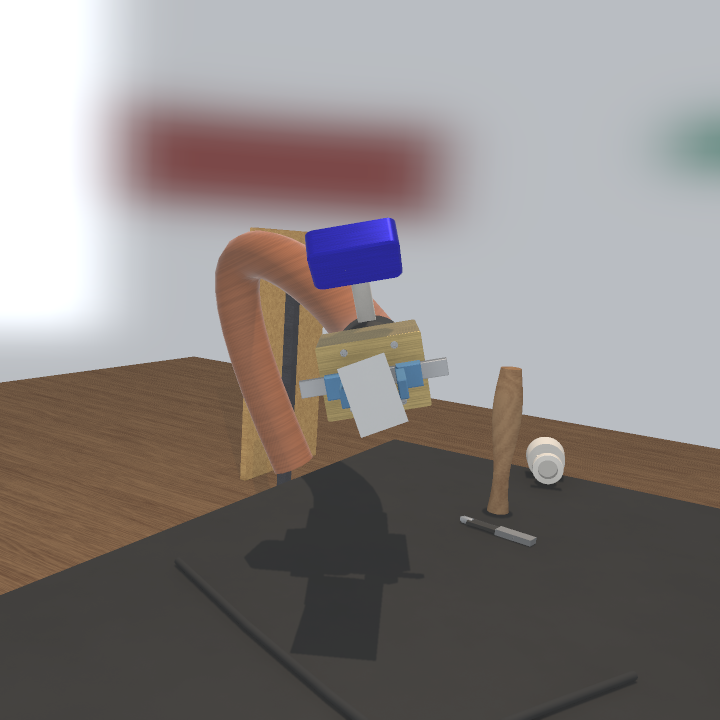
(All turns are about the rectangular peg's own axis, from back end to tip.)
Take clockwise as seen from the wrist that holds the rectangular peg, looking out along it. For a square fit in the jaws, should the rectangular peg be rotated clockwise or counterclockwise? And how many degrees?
10° counterclockwise
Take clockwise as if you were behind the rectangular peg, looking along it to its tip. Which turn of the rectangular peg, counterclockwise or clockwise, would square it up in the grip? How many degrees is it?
10° counterclockwise
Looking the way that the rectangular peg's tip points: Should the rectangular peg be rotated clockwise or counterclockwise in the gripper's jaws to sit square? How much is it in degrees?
10° counterclockwise
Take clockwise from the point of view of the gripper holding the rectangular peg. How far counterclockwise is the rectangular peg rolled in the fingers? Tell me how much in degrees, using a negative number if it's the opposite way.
-10
